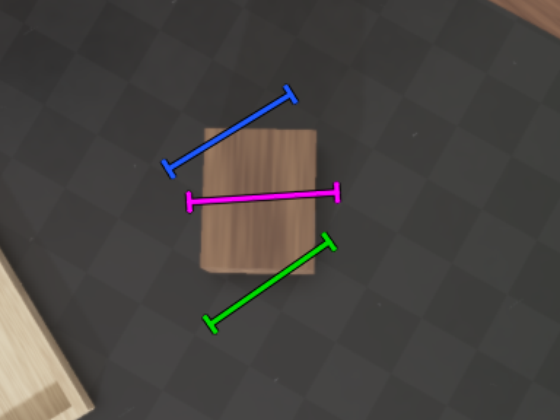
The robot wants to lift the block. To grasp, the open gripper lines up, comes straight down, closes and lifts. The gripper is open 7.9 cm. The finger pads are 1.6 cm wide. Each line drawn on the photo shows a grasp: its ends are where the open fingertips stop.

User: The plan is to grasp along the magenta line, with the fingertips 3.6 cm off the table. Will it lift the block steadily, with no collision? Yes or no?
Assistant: Yes
